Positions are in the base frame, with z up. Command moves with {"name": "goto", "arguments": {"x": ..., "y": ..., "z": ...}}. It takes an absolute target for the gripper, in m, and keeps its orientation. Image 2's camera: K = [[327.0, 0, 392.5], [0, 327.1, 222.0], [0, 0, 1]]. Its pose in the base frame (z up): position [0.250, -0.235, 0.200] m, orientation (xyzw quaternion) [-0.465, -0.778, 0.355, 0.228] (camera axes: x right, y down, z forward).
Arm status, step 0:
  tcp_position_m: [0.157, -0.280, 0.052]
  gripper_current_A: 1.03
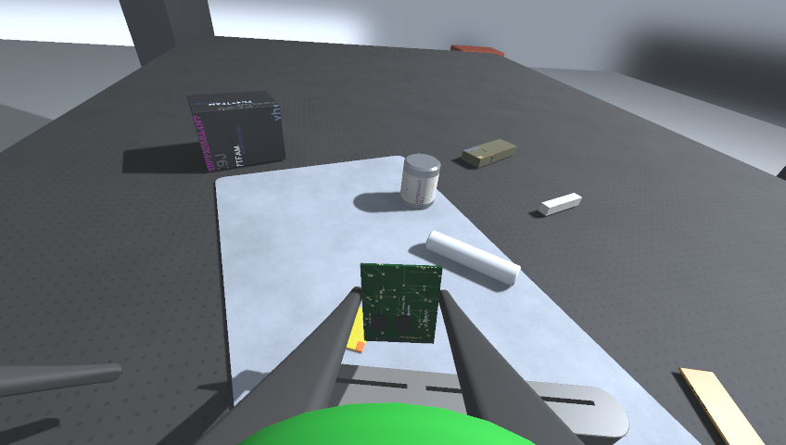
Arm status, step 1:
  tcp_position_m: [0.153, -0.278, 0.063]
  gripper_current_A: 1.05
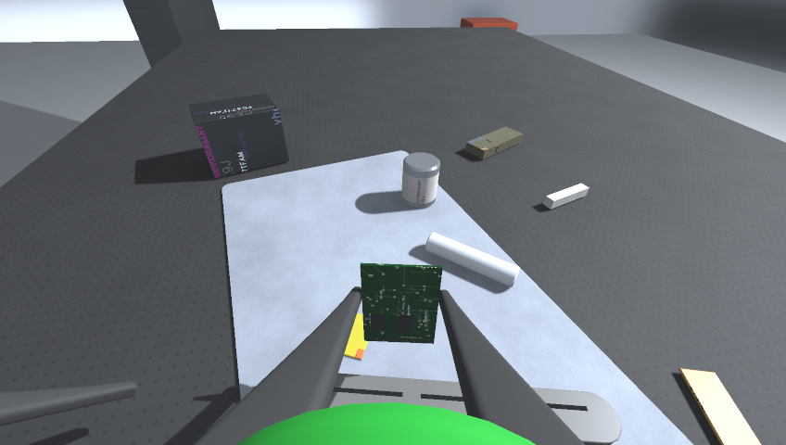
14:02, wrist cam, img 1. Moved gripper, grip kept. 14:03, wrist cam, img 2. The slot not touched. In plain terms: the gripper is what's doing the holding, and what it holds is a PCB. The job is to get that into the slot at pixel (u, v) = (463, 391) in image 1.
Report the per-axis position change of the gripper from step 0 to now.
[-0.004, 0.002, 0.011]
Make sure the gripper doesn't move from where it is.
{"name": "goto", "arguments": {"x": 0.153, "y": -0.278, "z": 0.063}}
